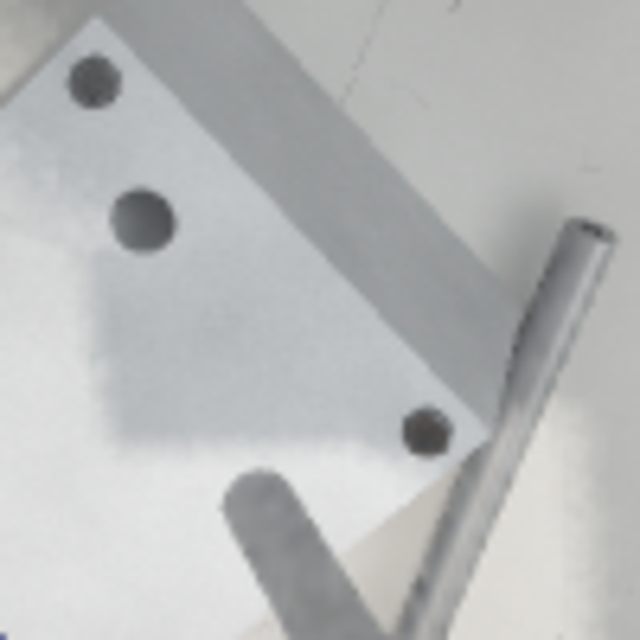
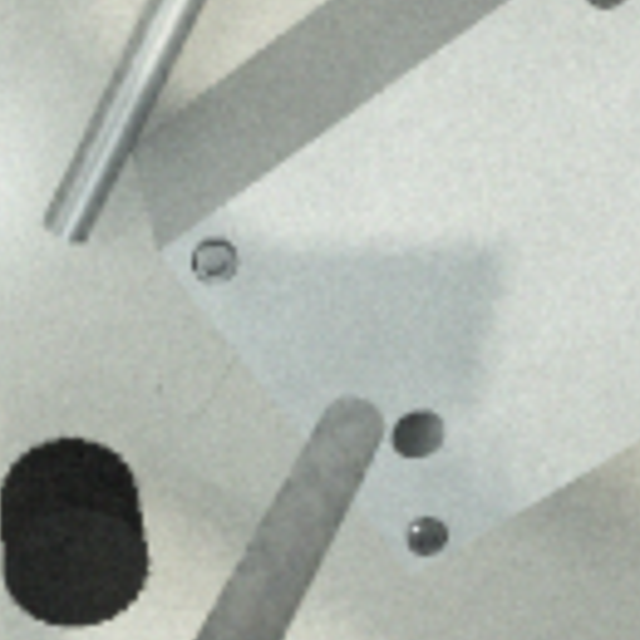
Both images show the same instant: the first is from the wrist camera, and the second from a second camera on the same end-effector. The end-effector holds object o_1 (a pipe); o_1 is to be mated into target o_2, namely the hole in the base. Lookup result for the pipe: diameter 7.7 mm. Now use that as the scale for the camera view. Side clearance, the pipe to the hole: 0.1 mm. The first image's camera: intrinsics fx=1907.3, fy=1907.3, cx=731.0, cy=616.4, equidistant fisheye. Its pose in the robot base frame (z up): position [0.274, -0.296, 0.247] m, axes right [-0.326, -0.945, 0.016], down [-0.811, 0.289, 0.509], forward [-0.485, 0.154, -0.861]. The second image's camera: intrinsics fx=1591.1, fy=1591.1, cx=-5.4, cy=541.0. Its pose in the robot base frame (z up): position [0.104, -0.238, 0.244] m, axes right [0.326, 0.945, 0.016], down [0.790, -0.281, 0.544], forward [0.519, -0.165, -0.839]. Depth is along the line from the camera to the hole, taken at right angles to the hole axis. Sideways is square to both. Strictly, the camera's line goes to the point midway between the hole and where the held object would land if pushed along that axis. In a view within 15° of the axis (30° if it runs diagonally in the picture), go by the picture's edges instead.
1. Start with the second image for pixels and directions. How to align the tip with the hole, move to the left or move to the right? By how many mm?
Right, 7 mm
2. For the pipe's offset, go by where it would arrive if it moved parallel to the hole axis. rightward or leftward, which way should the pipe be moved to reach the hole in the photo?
rightward
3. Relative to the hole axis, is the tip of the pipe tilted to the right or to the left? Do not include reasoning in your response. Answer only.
Right
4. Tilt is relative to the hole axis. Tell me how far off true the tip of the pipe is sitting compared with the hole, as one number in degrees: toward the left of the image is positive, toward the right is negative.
-22°
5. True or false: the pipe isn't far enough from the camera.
True
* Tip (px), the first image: [258, 503]
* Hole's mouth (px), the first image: [142, 221]
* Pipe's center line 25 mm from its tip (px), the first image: [320, 610]
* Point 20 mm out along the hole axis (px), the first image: [93, 282]
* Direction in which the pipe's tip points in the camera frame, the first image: [-0.44, -0.44, 0.78]
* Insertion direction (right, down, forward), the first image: [-0.02, -0.51, 0.86]
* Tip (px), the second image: [353, 425]
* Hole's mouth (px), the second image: [418, 434]
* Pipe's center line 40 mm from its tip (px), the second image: [258, 603]
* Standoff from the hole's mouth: 33 mm
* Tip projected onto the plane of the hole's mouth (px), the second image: [304, 308]
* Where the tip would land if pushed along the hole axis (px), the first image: [315, 374]
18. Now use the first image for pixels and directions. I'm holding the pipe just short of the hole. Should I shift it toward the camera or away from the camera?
I should shift it toward the camera.
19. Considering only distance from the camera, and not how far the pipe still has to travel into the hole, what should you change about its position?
Move it closer to the camera
